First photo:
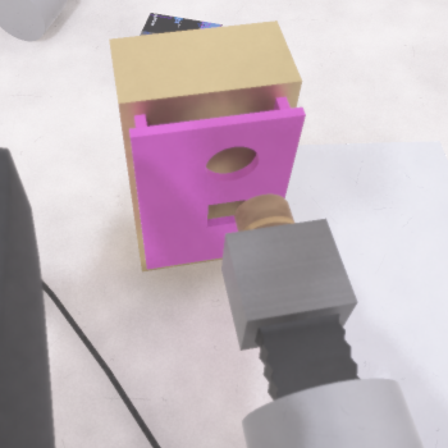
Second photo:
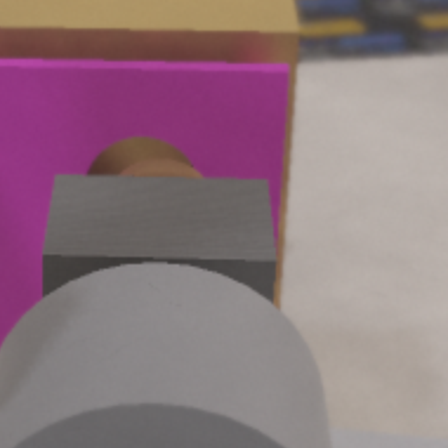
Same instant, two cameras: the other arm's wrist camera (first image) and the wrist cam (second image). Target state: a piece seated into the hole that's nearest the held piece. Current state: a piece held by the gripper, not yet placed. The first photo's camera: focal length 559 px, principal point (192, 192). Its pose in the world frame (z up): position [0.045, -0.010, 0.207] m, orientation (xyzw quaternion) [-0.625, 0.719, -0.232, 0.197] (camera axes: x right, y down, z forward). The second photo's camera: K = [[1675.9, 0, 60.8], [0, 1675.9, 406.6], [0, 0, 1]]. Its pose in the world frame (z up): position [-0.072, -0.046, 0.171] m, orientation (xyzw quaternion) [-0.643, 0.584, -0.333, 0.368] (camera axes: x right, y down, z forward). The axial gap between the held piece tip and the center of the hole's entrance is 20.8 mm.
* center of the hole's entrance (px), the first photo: (232, 164)
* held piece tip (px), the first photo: (260, 209)
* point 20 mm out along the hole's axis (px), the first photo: (248, 221)
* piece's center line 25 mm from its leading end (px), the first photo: (286, 296)
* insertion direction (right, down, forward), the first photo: [-0.18, -0.80, 0.57]
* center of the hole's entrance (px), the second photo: (141, 191)
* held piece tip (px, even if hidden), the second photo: (159, 210)
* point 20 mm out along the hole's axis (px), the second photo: (138, 252)
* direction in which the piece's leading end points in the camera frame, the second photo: [0.06, -0.51, 0.86]
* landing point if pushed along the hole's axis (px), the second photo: (161, 148)
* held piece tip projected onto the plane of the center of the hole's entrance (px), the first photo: (242, 149)

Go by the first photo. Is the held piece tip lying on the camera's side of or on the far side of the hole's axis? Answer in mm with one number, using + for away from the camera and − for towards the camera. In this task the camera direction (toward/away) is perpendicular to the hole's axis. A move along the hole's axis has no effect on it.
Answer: -5.5

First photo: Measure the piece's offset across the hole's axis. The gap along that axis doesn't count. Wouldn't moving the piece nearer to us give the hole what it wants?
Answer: No

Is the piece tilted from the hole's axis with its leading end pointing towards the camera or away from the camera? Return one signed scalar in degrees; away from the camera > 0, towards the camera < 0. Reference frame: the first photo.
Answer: 0

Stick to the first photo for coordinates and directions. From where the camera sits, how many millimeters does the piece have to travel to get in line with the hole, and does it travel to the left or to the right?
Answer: 4.1 mm, to the left

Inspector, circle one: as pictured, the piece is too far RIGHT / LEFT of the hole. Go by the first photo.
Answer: Right

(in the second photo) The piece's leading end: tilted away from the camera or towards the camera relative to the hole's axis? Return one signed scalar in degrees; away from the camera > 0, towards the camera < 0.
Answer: 0
